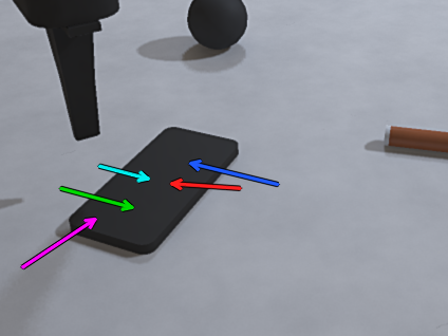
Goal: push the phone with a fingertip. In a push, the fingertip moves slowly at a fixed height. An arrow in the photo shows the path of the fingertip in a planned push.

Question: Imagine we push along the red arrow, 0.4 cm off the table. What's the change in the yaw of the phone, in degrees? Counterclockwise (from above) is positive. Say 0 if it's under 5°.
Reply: 0

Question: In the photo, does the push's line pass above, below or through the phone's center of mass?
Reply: Through it

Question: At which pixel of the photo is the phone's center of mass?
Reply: [160, 183]
